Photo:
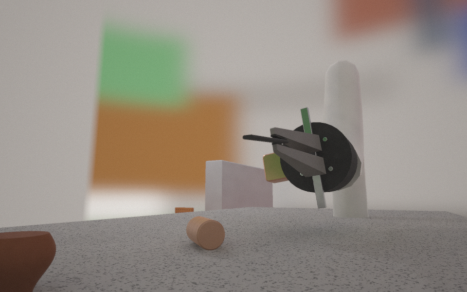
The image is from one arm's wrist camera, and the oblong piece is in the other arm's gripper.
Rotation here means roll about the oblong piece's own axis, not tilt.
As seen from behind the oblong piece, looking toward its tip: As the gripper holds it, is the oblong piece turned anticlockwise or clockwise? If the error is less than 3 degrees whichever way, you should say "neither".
Anticlockwise
